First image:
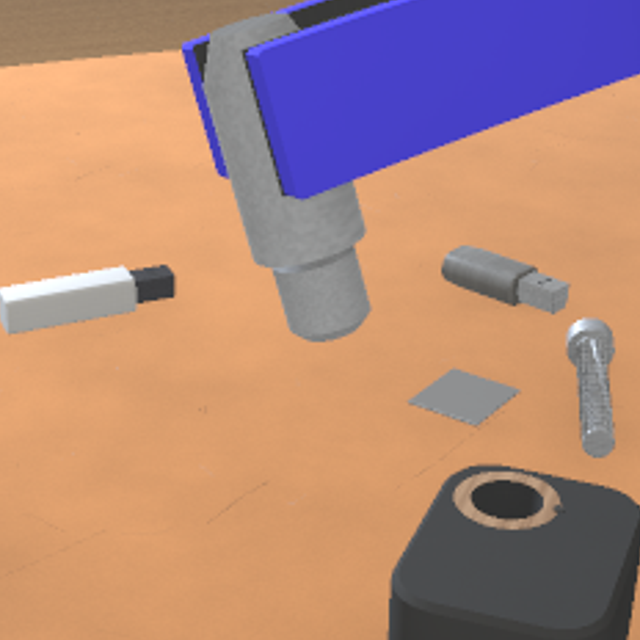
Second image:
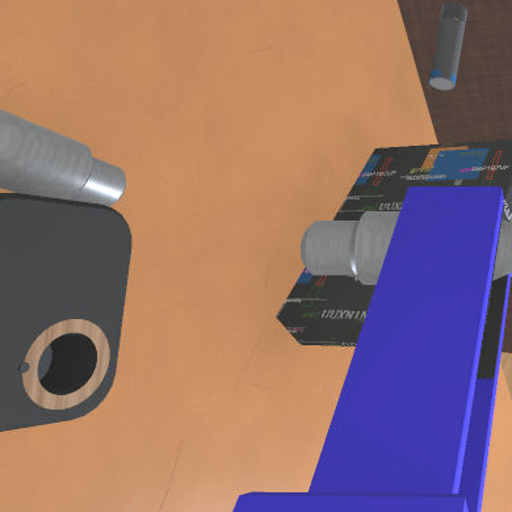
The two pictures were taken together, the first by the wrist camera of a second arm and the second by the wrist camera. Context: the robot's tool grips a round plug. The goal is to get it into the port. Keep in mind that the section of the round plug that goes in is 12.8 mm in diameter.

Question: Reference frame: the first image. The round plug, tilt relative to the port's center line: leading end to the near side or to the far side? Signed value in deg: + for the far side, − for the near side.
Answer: -4
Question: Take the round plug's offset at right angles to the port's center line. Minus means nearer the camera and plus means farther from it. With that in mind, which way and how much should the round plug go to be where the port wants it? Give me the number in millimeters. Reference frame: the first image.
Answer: +18.5 mm
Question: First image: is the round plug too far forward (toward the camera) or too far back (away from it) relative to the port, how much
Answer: too far forward, 18.5 mm
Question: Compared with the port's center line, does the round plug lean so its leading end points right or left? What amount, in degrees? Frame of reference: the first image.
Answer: 16° right
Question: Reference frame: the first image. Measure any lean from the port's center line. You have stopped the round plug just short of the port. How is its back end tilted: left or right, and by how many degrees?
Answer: Left, 16°
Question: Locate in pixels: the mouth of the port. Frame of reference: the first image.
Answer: (507, 499)
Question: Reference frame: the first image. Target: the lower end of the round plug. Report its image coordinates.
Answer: (333, 329)
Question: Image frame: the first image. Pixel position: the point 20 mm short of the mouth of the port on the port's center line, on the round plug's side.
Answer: (516, 399)
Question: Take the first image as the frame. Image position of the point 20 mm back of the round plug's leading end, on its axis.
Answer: (299, 207)
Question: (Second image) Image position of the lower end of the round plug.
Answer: (308, 247)
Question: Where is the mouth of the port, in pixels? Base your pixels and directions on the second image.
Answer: (68, 363)
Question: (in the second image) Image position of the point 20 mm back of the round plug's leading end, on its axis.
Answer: (392, 247)
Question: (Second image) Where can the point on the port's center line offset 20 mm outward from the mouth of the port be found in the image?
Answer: (139, 367)
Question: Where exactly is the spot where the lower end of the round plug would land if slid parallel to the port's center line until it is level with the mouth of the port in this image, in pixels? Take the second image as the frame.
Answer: (175, 250)
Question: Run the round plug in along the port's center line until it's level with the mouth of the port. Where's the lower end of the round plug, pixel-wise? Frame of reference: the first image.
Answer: (329, 549)
